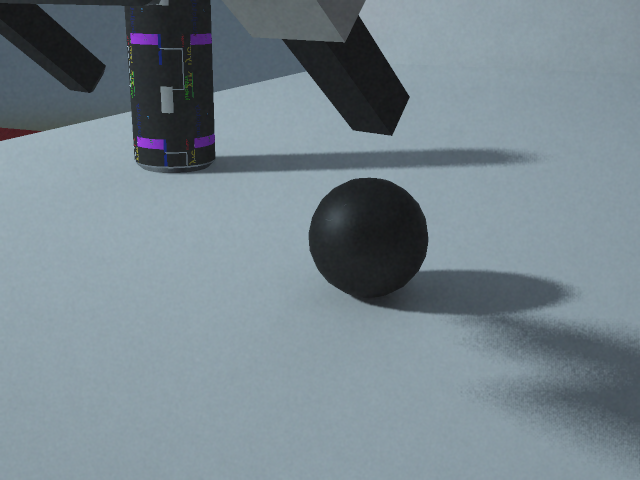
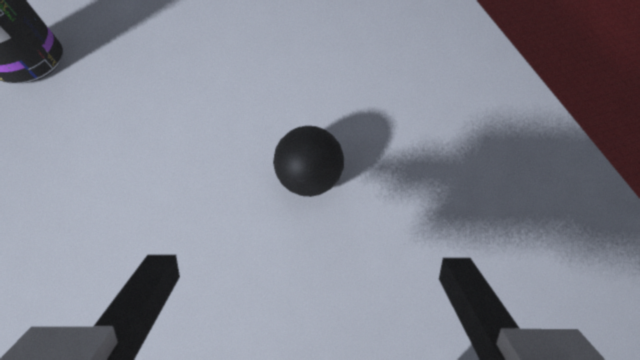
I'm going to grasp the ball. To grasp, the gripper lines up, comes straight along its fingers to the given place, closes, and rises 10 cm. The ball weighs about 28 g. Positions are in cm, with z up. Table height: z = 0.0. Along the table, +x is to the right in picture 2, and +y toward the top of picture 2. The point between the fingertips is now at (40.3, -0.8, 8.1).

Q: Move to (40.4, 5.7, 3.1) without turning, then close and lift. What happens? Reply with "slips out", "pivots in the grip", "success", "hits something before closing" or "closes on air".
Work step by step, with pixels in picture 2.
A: Open fingertips: (230, 172) and (395, 174)
Their height above the table: 3.1 cm
Way in: clear.
The fingers overlap it by 0.6 cm from their tips.
They meet a corner or a slope.
That's too steep for friction to hold.
Answer: slips out

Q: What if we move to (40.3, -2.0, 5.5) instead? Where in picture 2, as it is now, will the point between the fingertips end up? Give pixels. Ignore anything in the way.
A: (310, 308)

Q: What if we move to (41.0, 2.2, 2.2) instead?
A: (323, 235)

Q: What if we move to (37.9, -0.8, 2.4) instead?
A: (264, 289)

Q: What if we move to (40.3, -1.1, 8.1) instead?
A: (310, 272)
